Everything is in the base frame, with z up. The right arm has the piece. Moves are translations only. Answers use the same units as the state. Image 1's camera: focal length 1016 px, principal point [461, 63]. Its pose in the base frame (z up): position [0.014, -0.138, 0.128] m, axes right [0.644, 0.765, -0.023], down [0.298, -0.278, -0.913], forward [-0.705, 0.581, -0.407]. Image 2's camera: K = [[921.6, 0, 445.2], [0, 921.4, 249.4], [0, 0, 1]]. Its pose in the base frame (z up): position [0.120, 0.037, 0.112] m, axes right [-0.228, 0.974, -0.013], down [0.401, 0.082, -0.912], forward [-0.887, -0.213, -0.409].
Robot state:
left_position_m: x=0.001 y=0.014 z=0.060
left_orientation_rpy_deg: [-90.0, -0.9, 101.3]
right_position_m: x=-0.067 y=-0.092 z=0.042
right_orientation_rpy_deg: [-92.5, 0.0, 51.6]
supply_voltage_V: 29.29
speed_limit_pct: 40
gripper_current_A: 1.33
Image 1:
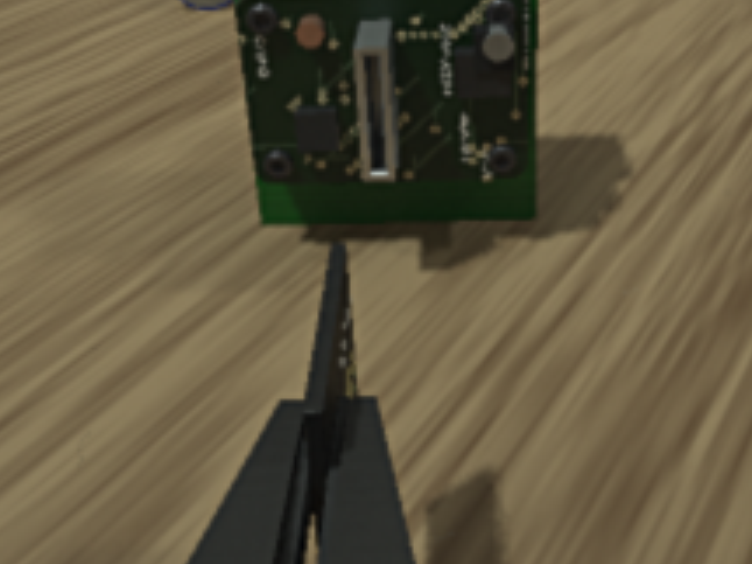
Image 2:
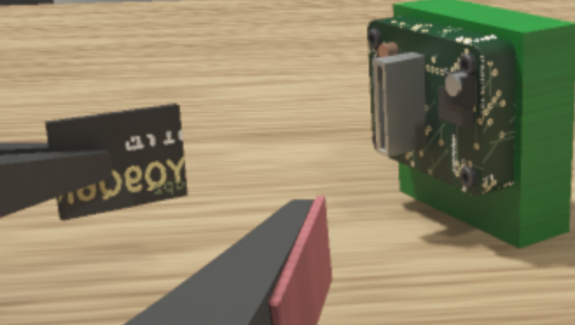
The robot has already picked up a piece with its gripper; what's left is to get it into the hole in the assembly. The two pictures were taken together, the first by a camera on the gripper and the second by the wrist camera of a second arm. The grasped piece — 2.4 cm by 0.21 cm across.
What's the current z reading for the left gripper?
0.060 m
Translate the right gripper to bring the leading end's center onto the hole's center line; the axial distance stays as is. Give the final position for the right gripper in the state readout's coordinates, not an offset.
x=-0.067 y=-0.092 z=0.042
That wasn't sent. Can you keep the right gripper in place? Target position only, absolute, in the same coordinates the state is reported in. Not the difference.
x=-0.067 y=-0.092 z=0.042
